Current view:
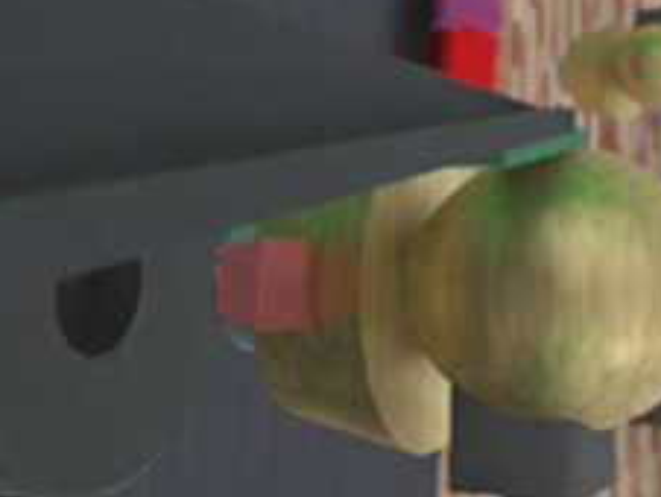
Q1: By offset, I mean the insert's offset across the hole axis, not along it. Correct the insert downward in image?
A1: Yes

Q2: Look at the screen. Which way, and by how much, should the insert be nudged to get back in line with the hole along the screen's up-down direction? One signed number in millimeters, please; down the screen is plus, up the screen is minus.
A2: +0.8 mm

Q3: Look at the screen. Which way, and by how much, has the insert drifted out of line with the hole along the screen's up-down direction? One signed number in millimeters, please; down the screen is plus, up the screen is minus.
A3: -0.8 mm

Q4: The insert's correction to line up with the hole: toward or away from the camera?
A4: Toward

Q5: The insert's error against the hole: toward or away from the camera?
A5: Away
